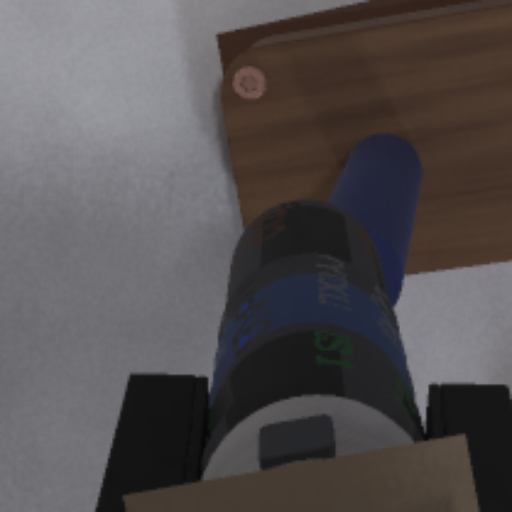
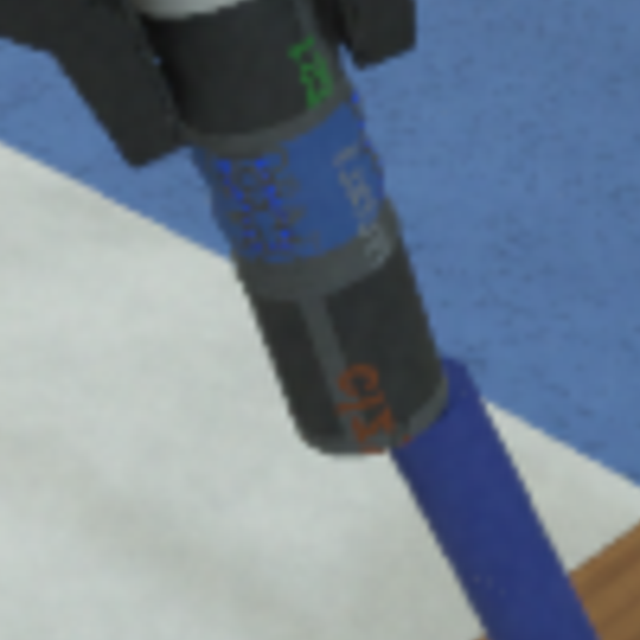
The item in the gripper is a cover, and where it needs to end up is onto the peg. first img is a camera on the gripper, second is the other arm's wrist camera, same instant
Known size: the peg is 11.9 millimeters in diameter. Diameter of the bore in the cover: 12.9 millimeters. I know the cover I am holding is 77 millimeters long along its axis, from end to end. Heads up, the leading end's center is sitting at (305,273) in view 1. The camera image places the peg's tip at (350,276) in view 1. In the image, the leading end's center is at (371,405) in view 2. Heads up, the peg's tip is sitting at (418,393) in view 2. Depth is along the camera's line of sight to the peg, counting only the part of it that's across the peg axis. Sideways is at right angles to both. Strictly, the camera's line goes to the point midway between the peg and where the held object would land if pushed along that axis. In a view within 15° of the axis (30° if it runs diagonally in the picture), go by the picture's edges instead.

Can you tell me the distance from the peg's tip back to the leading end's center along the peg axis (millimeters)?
1.3 mm
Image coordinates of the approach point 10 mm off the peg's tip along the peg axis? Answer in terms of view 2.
(382,325)
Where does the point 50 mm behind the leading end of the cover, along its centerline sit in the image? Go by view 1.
(316,487)
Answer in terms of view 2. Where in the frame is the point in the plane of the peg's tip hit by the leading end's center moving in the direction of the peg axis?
(376,414)
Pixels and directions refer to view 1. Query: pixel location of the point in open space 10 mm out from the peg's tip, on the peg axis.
(341,304)
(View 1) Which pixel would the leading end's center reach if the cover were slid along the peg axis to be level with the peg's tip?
(307,270)
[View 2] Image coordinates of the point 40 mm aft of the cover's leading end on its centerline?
(262,91)
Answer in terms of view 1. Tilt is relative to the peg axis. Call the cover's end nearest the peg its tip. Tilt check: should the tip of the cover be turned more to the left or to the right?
right
